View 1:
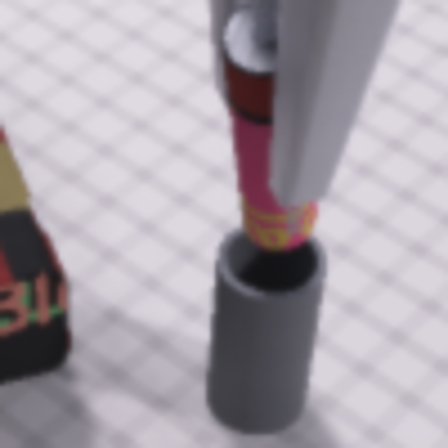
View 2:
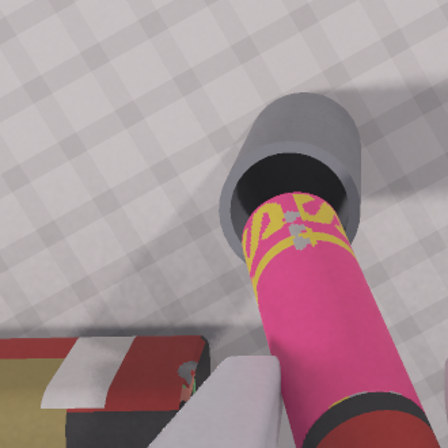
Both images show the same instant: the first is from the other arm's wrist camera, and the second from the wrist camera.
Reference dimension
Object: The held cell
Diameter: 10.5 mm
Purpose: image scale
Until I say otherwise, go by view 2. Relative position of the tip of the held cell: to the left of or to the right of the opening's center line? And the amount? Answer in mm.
right, 1 mm
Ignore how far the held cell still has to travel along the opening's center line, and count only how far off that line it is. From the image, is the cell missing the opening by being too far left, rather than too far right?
No
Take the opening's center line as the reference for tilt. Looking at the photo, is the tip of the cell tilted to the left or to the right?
To the left.
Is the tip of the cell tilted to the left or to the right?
The tip is tilted to the left.
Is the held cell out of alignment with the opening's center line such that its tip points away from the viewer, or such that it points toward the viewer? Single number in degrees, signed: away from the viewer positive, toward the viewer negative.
-10
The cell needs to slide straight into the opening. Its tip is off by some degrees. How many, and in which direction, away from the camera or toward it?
10 degrees, toward the camera.
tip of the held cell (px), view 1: (279, 217)
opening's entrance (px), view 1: (272, 259)
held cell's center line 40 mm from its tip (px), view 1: (267, 55)
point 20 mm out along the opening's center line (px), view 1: (284, 155)
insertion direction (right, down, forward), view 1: [-0.01, 0.63, 0.77]
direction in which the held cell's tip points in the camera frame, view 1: [0.13, 0.37, 0.92]
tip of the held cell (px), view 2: (291, 235)
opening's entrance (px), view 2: (289, 210)
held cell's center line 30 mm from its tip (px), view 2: (357, 421)
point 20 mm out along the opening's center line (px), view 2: (275, 269)
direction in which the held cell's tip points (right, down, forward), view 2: [-0.25, -0.35, 0.90]
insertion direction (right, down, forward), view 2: [-0.02, -0.14, 0.99]
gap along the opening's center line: 9 mm
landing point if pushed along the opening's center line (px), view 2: (296, 210)
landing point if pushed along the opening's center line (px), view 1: (273, 262)
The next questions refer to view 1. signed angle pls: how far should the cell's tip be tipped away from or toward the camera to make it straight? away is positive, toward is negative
-18°
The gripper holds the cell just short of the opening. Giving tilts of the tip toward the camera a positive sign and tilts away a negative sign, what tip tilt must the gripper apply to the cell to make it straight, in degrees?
+18°
